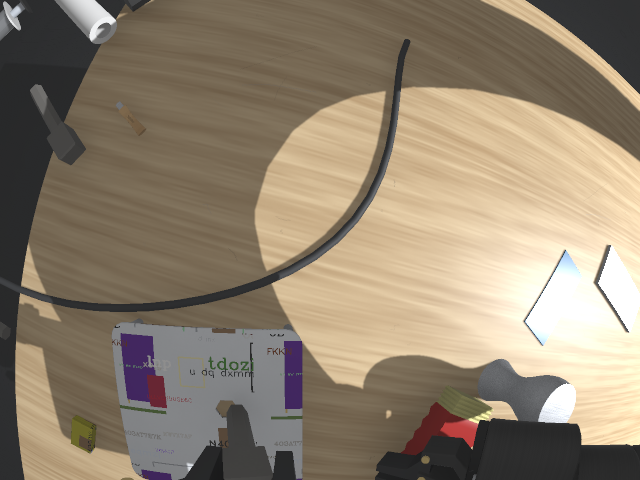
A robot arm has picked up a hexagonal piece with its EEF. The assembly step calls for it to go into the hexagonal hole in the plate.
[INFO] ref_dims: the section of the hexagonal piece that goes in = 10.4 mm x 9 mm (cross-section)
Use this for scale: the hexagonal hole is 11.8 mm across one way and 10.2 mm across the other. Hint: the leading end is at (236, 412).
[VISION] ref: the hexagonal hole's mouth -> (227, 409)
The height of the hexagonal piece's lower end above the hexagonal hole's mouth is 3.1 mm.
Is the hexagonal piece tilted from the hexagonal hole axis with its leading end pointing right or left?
left

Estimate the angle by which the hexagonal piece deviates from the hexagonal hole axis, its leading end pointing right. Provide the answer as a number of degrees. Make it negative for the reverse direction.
-6.8

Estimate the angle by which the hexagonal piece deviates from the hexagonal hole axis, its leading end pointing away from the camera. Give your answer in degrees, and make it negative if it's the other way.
6.0

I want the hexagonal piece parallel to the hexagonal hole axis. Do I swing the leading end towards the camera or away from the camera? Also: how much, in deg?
towards, 6.0°

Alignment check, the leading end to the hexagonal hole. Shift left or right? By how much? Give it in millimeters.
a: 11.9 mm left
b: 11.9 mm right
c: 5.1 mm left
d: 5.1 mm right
c

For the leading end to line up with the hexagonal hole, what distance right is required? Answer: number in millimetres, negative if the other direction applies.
-5.1
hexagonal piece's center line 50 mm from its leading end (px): (245, 464)
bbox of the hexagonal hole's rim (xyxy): [215, 400, 238, 418]
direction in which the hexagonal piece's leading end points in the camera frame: [-0.27, 0.14, 0.95]
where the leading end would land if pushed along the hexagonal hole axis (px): (237, 409)
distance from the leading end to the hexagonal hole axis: 5.2 mm
